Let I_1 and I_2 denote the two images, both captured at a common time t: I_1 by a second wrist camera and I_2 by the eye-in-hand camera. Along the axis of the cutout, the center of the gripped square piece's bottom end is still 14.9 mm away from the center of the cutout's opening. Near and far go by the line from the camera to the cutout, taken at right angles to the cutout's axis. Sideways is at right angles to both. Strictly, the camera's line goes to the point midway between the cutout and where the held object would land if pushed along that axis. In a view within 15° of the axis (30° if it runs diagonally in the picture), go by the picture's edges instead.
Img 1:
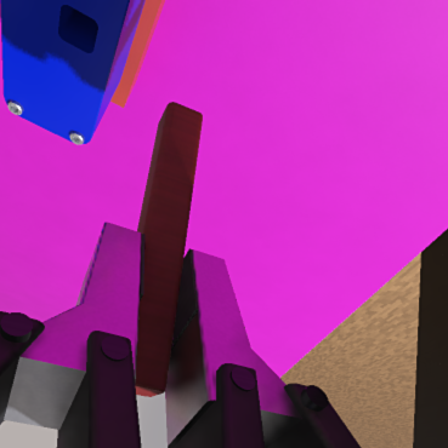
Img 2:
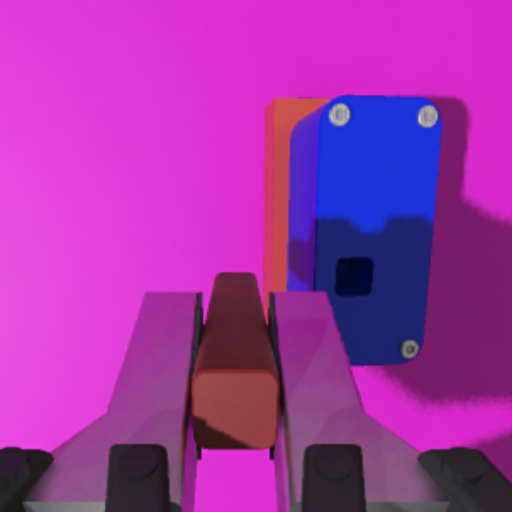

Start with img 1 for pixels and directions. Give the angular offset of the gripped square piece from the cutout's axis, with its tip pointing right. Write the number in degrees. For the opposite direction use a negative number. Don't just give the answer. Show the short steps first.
Tip at (180, 120)
50 mm back along its center line: (155, 266)
If it were straight, that would be at (126, 260)
The difference has a component of 26.3 px right
At about 3.89 px/mm, that's 26.3 / 3.89 = 6.8 mm
Its back end leans asin(6.8 / 50) = 8° that way, so its tip points left
So: -8
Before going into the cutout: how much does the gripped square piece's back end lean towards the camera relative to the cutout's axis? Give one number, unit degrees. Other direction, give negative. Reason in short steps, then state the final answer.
Tip at (180, 120)
50 mm back along its center line: (155, 266)
If it were straight, that would be at (126, 260)
The difference has a component of 6.5 px closer to the camera
At about 1.97 px/mm, that's 6.5 / 1.97 = 3.3 mm
Its back end leans asin(3.3 / 50) = 4° that way, so its tip points farther from the camera
So: 4
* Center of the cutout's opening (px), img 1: (77, 30)
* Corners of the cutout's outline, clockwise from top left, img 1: (61, 1), (99, 22), (92, 56), (57, 37)
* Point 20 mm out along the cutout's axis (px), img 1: (51, 73)
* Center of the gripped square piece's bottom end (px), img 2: (235, 293)
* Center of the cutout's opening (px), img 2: (354, 276)
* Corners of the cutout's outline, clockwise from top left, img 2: (336, 257), (374, 256), (371, 295), (334, 296)
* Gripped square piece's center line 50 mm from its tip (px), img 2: (235, 345)
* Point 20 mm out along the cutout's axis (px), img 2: (380, 285)
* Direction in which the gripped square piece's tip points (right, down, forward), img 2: [0.00, -0.31, 0.95]
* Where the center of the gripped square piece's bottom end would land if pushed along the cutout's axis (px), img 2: (228, 286)
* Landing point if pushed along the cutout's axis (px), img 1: (193, 87)
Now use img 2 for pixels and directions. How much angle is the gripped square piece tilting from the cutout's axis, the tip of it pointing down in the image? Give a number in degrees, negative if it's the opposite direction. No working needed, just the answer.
-6
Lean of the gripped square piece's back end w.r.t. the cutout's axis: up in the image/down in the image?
Down
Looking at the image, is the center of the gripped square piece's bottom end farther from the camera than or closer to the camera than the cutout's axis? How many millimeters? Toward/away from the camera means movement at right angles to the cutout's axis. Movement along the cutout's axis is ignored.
Closer, 33.7 mm
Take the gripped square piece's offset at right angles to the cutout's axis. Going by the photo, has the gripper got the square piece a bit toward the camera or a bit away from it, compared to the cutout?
A bit toward the camera, 33.7 mm.
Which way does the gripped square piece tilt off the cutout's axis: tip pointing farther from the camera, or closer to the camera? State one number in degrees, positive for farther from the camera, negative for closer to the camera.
6
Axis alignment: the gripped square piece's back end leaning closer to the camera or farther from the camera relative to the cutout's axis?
Closer
